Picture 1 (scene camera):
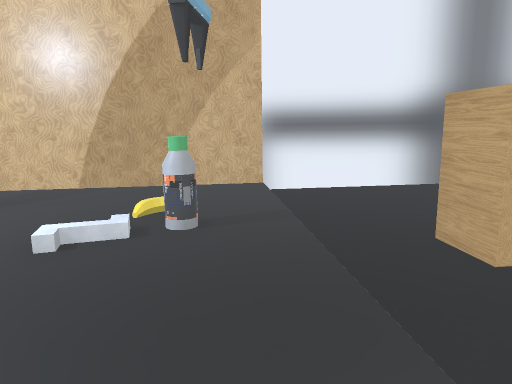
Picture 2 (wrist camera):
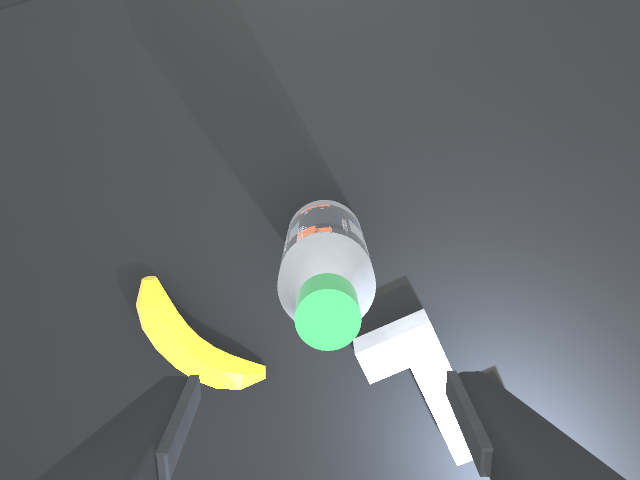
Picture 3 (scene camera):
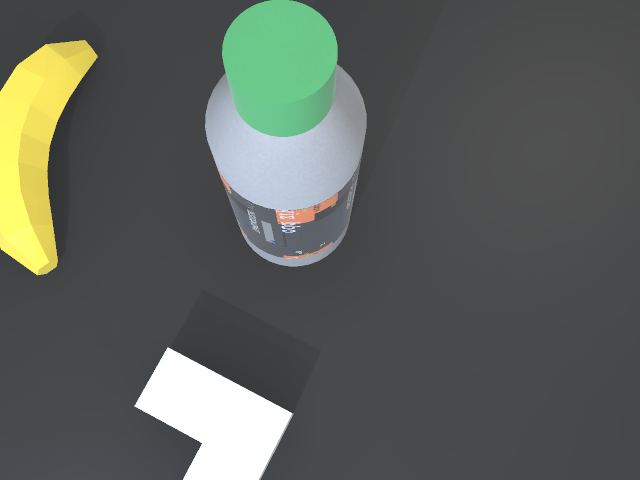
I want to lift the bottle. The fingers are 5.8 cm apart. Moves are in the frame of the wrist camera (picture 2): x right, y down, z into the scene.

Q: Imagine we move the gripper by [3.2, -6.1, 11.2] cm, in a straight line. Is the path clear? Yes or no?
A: Yes

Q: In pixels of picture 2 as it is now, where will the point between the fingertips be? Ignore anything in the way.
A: [395, 178]
